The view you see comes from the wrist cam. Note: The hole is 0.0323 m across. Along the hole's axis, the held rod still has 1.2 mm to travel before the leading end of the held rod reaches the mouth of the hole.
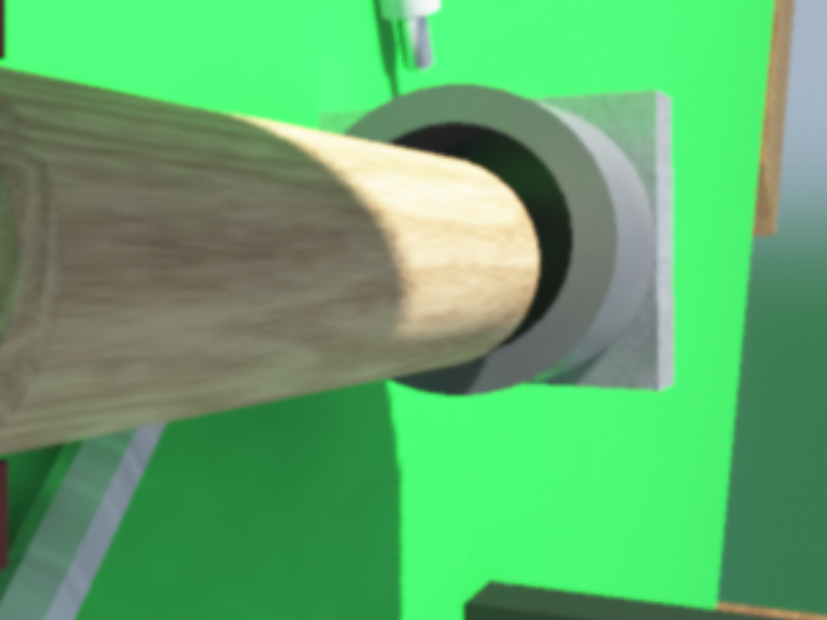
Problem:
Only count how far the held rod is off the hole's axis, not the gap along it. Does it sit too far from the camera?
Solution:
Yes.
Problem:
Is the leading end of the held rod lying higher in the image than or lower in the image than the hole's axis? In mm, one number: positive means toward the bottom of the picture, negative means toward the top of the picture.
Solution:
3
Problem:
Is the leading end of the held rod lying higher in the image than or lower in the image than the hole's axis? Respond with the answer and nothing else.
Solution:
lower
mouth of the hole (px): [448, 239]
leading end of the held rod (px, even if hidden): [434, 262]
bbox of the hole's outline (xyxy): [337, 122, 571, 356]
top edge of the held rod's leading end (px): [435, 173]
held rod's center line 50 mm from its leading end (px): [286, 261]
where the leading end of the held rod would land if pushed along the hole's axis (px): [436, 262]
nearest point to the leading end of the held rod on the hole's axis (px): [446, 239]
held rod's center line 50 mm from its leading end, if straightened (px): [286, 263]
